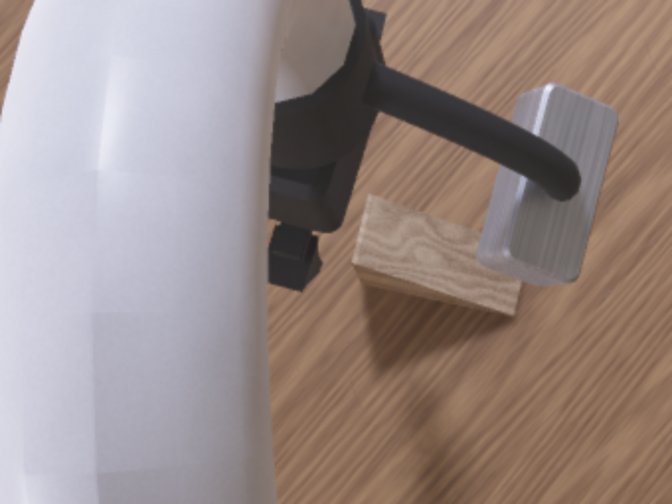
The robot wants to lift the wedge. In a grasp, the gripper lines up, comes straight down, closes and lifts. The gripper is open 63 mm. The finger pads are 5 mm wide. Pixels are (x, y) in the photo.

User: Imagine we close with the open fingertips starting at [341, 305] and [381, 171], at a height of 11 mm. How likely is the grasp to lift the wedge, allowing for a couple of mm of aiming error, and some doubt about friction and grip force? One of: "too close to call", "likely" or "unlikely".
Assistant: too close to call
